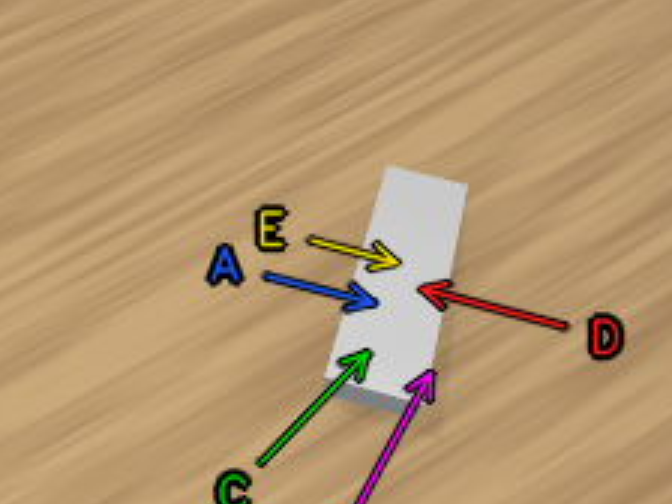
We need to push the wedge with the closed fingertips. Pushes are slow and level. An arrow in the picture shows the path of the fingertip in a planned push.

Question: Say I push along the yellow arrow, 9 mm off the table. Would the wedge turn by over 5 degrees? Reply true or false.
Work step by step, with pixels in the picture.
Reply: The push goes from (310, 240) to (396, 262).
In the picture, it goes mostly right.
The center of mass is at (393, 310).
The push's line passes above the center of mass.
Pushing right, above the center of mass, turns it clockwise.
Answer: true
